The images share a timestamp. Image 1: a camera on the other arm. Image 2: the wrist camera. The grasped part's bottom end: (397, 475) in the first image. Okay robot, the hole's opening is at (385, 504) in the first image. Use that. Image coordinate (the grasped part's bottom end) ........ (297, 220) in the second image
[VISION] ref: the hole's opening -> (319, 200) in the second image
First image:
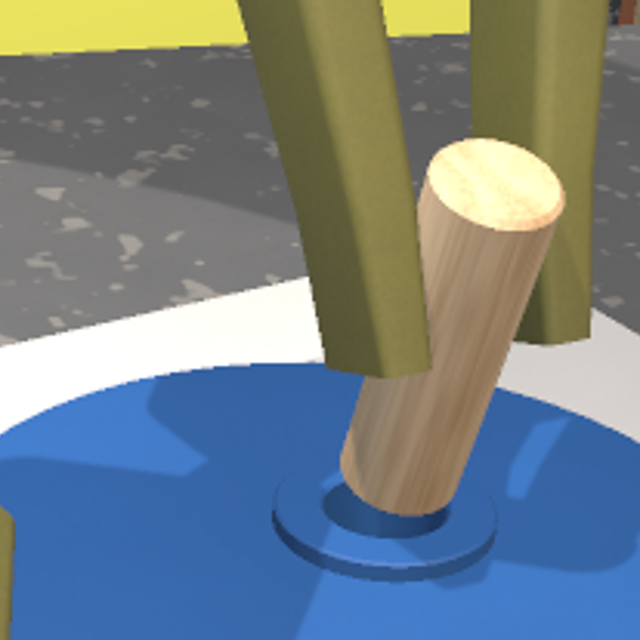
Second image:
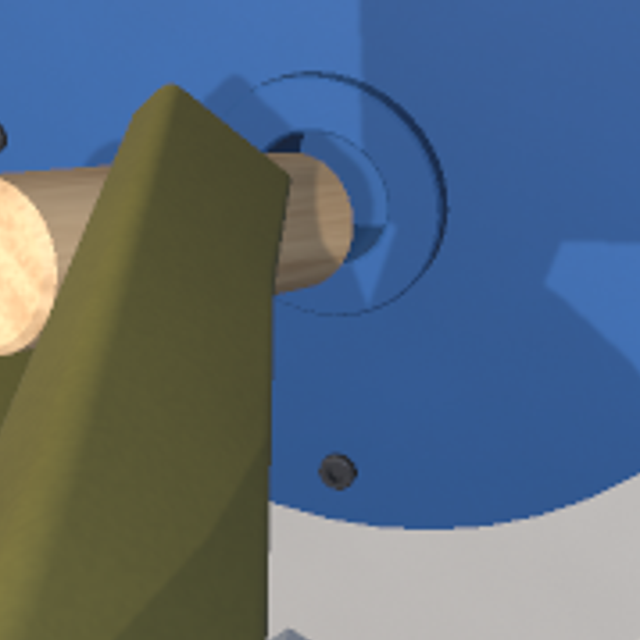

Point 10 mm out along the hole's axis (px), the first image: (392, 437)
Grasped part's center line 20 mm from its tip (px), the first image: (435, 363)
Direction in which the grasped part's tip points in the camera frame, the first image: [-0.18, 0.59, 0.79]
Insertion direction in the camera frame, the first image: [-0.04, 0.80, 0.60]
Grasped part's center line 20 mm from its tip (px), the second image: (186, 236)
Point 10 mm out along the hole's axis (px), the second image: (284, 229)
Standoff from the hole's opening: 4.0 mm
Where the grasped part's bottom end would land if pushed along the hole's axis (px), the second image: (311, 208)
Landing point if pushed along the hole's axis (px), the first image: (394, 501)

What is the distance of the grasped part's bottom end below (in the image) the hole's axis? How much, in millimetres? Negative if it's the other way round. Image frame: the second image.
1.1

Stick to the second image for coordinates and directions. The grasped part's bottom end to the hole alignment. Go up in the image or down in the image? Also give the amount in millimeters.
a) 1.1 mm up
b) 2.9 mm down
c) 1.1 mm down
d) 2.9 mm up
a

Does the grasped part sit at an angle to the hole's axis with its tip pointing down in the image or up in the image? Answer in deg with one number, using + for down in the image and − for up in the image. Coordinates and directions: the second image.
13.4

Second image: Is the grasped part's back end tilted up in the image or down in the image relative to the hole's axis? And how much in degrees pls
13.4° up

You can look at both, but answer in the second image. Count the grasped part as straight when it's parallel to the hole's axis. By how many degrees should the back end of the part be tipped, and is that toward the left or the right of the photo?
11.3°, toward the right.

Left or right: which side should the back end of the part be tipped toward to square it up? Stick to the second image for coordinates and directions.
Right

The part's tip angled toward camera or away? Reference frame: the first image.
away

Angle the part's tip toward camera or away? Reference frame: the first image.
toward
